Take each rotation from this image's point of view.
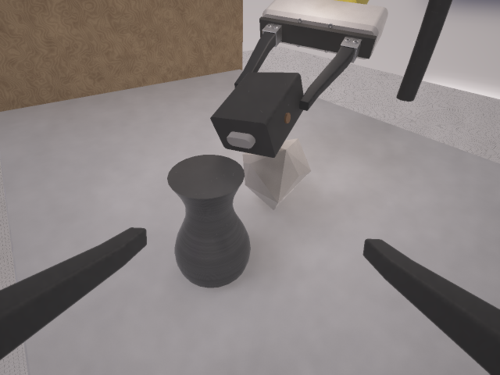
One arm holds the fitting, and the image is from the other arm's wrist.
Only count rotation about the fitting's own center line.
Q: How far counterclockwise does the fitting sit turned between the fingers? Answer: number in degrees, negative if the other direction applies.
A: +13
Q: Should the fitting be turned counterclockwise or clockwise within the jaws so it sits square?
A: Clockwise
